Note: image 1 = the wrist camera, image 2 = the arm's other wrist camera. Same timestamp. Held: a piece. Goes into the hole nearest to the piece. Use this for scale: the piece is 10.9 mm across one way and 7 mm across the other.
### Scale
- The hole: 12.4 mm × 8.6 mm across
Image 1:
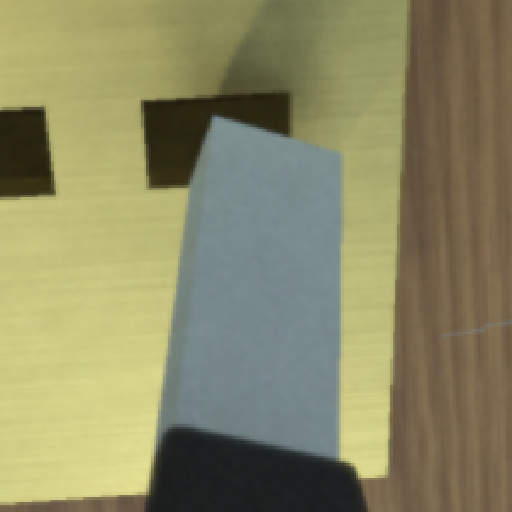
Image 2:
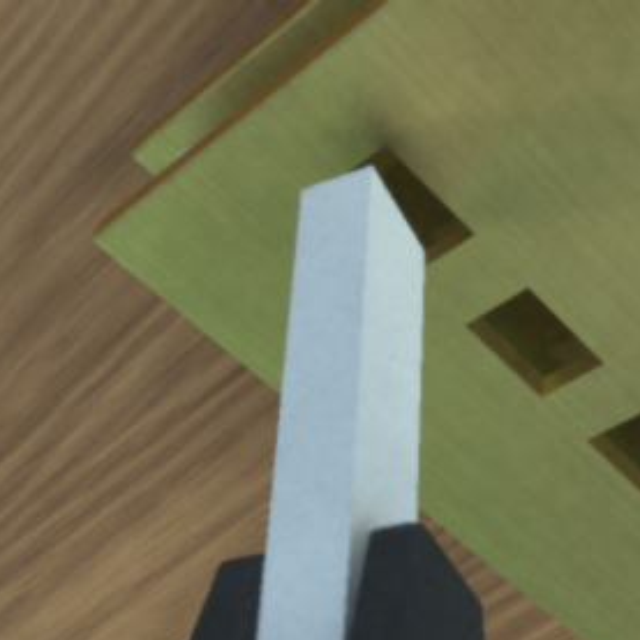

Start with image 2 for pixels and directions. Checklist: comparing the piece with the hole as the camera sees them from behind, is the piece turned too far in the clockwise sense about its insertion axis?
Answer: Yes
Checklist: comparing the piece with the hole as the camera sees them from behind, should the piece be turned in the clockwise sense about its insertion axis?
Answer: No
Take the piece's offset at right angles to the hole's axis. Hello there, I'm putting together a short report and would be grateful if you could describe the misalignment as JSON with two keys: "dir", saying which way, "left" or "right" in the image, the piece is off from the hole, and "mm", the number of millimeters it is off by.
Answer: {"dir": "left", "mm": 3.0}
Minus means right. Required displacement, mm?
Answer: -3.0 mm
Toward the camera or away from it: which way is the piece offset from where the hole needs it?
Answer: Toward
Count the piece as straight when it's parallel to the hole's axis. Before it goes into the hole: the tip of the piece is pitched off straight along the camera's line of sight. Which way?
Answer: Toward the lens
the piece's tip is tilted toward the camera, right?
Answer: yes
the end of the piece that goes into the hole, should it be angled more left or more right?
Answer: right
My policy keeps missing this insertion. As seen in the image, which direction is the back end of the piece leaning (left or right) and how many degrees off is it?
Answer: Right, 7.7 degrees
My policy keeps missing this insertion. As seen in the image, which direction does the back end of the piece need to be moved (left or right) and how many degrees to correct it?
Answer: Left, 7.7 degrees
